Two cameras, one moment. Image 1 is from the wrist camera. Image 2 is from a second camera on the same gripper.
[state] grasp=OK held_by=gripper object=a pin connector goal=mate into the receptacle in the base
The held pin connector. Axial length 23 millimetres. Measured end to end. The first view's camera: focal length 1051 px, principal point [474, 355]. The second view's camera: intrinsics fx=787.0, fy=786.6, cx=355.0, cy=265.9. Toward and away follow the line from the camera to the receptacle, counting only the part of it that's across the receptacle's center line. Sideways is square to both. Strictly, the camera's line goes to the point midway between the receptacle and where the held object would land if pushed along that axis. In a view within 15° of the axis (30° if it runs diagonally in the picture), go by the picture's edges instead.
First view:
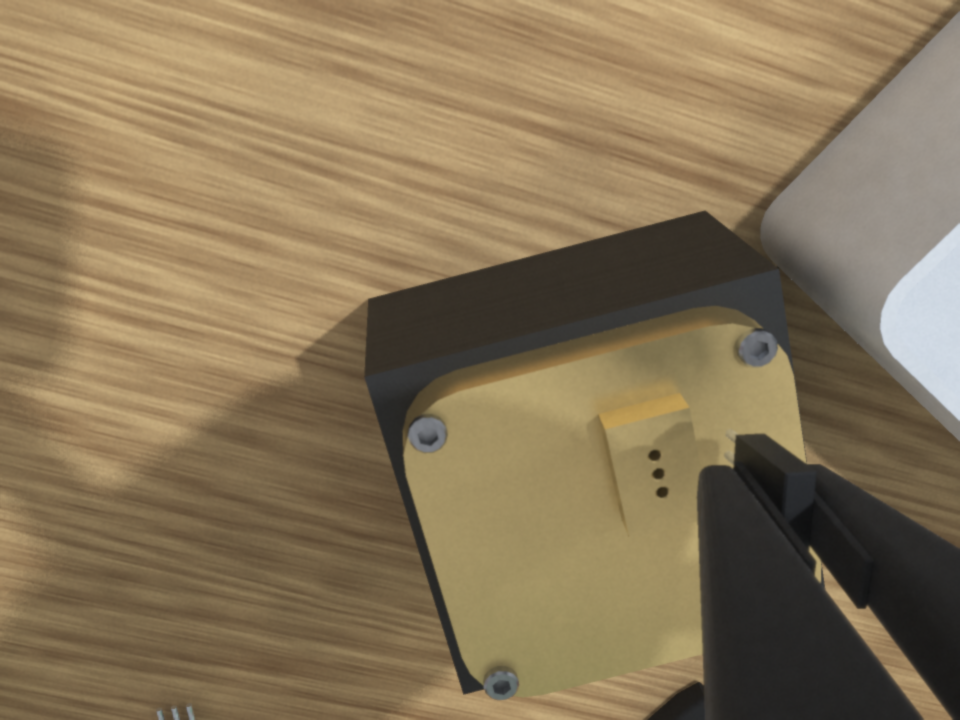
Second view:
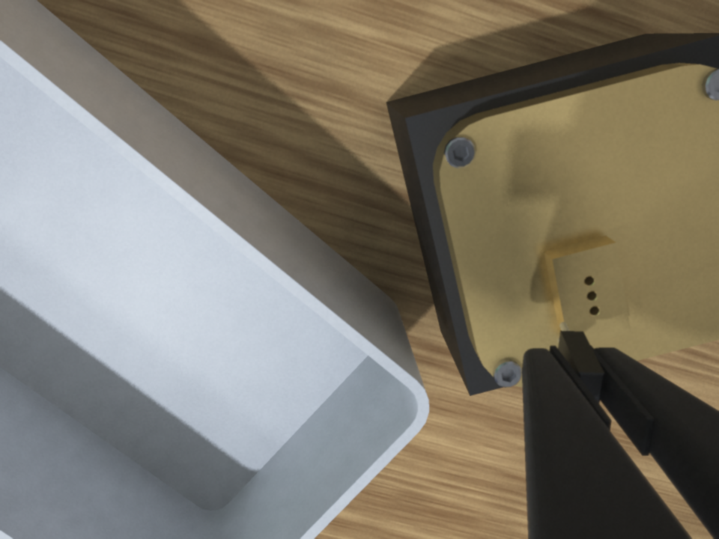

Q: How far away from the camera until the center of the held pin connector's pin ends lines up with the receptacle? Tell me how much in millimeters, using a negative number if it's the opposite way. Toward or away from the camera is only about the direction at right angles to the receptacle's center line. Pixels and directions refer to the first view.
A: 1
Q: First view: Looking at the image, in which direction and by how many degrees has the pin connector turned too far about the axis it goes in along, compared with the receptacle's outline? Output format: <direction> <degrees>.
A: clockwise 15
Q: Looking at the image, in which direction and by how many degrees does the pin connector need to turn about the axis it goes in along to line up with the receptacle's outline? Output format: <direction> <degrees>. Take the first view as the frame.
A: counterclockwise 15
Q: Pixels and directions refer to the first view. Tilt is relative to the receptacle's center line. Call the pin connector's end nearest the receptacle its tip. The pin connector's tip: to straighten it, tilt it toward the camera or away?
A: Toward, by 3°.
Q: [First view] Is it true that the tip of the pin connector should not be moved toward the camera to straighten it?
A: No
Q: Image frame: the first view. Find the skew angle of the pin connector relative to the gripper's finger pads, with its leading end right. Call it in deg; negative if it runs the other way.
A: -6
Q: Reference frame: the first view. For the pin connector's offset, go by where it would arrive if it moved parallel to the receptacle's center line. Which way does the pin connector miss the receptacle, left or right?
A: right
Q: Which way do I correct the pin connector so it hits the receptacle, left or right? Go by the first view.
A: left
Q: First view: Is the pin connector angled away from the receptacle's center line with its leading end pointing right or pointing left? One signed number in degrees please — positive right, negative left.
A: -8
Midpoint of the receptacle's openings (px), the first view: [658, 474]
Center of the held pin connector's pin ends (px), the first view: [728, 454]
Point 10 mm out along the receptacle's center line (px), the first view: [674, 504]
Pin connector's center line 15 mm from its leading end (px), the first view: [770, 490]
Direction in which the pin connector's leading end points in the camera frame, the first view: [-0.17, -0.25, 0.95]
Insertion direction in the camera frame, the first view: [-0.08, -0.35, 0.93]
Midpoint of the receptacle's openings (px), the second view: [592, 296]
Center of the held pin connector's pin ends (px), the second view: [561, 340]
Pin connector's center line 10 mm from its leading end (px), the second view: [571, 364]
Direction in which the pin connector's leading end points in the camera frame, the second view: [0.04, -0.38, 0.92]
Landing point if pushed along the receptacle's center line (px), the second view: [550, 327]
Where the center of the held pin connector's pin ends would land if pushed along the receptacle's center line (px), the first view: [714, 434]
